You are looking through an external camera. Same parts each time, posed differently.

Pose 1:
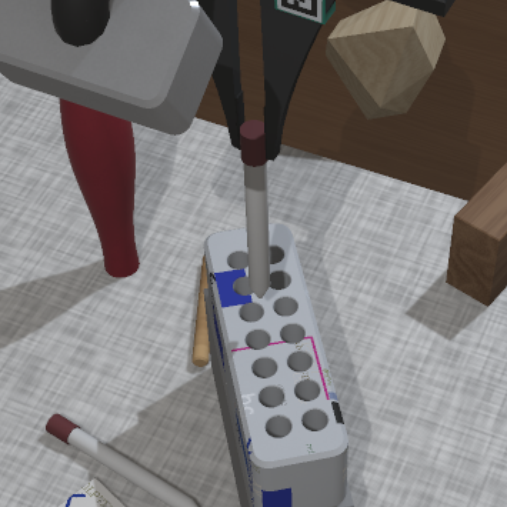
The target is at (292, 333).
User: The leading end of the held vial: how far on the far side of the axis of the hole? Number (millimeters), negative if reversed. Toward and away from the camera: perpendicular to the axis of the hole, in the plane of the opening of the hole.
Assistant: 5.2
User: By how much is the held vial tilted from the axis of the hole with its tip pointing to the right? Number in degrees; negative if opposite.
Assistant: -0.5
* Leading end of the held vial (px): (260, 296)
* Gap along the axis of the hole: 17.9 mm

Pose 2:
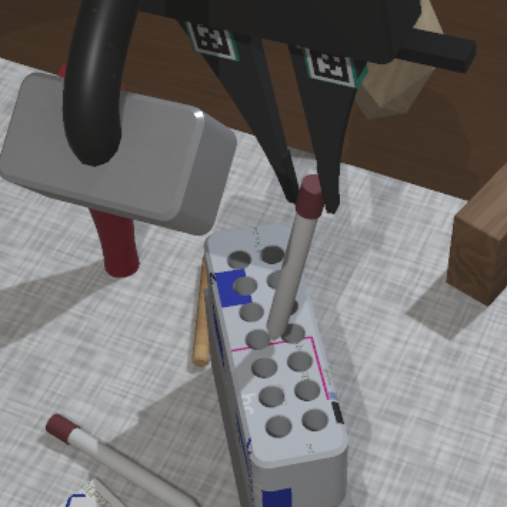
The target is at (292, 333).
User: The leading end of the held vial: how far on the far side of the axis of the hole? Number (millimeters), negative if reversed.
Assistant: -3.9
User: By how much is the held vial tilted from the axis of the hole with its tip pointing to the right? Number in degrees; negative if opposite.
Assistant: -11.3
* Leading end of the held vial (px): (273, 338)
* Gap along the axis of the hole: 2.0 mm

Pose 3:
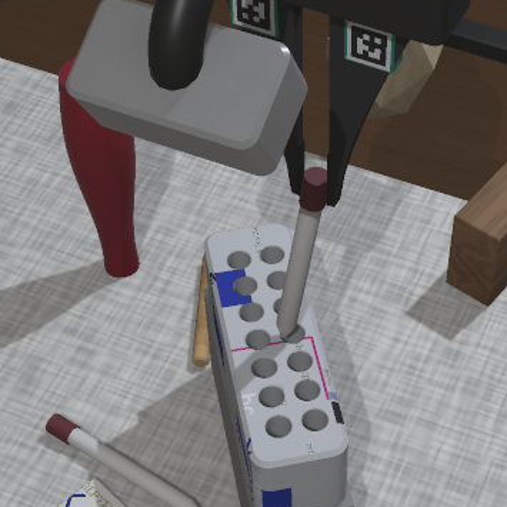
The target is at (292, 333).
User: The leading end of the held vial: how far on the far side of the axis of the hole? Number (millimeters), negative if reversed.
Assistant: -1.6
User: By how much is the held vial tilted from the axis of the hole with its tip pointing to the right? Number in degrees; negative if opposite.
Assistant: -9.1
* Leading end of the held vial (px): (283, 335)
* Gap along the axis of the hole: 0.3 mm

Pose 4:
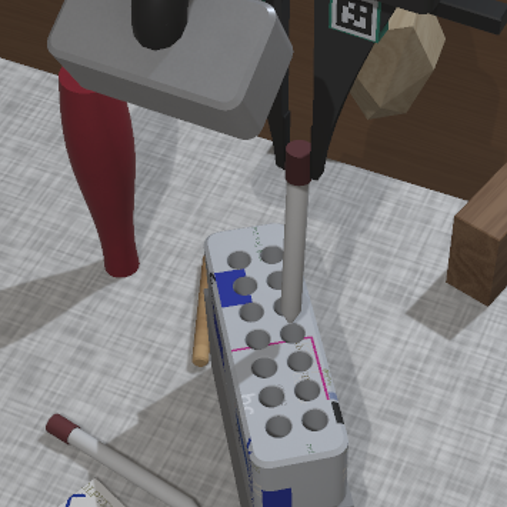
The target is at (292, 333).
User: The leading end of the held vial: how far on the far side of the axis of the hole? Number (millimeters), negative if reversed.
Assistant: -1.3
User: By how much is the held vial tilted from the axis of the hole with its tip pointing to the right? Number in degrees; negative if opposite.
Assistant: -3.2
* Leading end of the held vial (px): (290, 321)
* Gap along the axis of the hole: 9.2 mm

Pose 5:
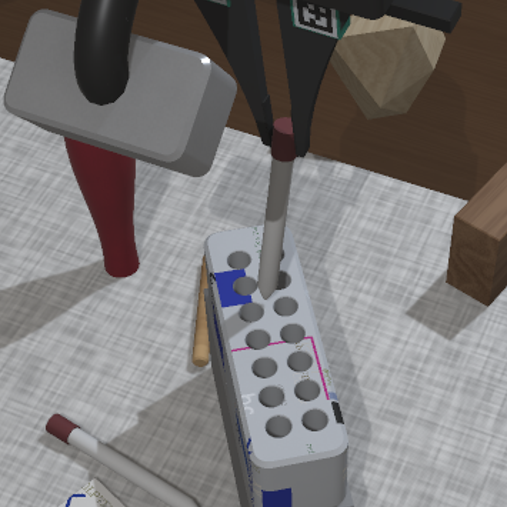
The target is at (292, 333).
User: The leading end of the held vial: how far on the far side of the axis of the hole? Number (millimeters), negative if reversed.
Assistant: 16.2
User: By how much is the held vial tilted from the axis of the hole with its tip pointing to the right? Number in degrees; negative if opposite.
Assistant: -7.0
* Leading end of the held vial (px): (265, 298)
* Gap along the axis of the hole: 3.1 mm

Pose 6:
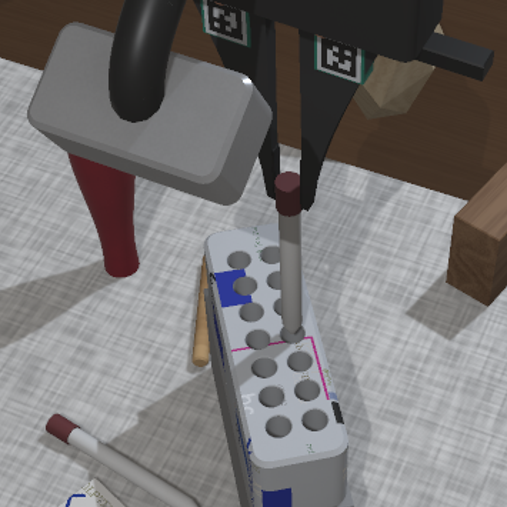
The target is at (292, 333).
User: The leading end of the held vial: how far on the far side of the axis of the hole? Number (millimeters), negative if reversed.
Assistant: 0.0
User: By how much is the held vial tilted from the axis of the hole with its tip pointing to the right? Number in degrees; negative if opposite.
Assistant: 0.0
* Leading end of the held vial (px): (292, 332)
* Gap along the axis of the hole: 0.5 mm

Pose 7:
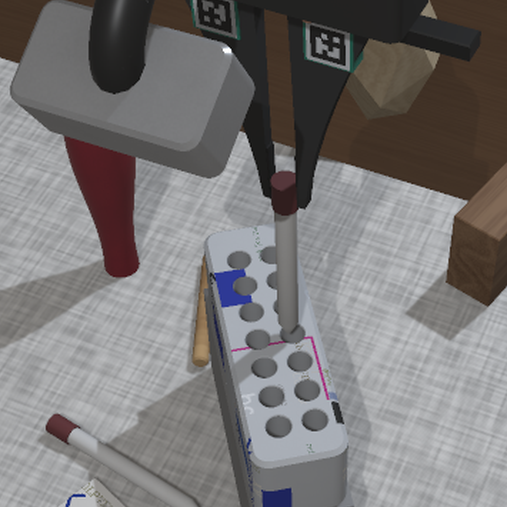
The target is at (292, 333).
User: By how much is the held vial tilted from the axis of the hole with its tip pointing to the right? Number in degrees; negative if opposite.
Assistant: -0.1
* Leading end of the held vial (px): (288, 331)
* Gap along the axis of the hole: 1.0 mm

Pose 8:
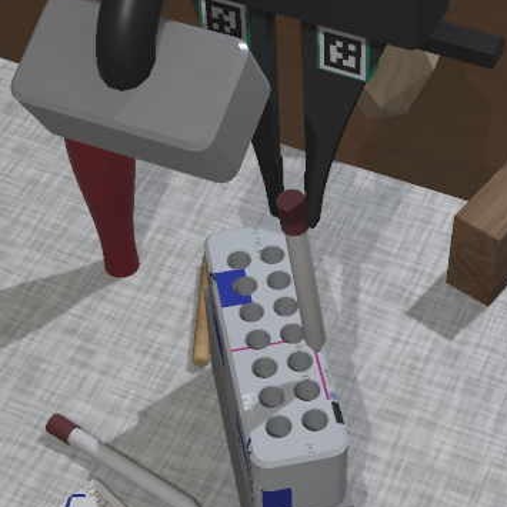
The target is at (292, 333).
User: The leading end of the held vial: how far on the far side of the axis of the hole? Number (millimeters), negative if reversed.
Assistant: -17.8
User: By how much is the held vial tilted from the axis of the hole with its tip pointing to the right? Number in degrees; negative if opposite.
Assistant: 6.0
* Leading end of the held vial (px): (317, 350)
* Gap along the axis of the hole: 12.0 mm
